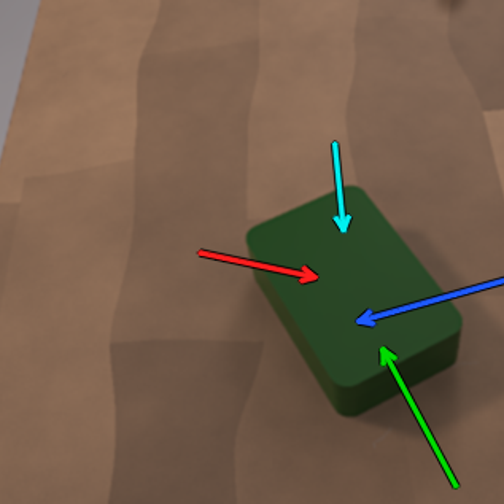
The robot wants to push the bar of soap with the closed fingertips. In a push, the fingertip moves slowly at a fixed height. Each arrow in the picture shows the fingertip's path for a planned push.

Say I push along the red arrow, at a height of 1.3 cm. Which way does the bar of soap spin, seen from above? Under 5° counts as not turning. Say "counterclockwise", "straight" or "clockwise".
clockwise
